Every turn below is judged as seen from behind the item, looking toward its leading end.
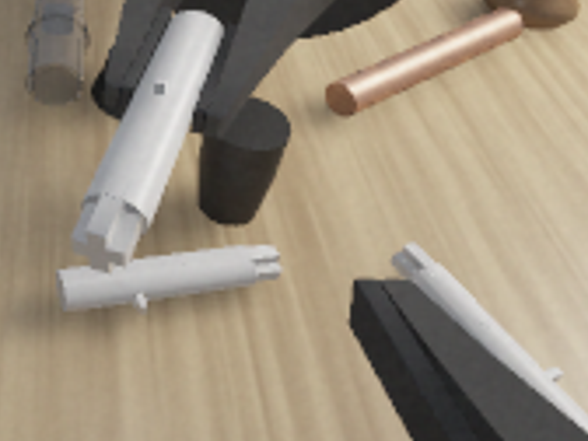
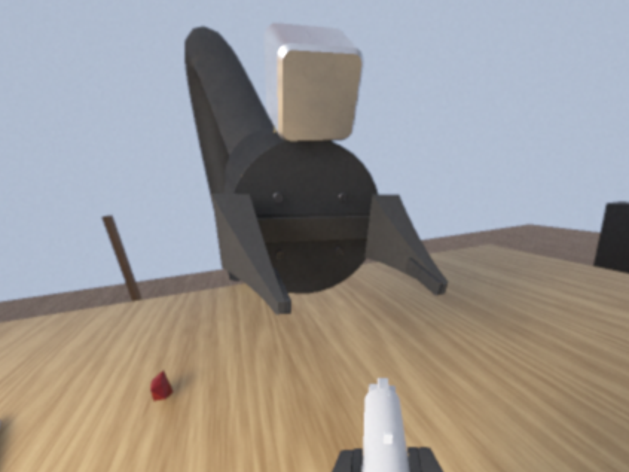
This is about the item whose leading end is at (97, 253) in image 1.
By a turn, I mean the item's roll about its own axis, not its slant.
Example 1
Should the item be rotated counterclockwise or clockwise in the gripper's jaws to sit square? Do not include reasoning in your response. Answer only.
Counterclockwise
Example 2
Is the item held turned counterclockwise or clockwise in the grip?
Clockwise
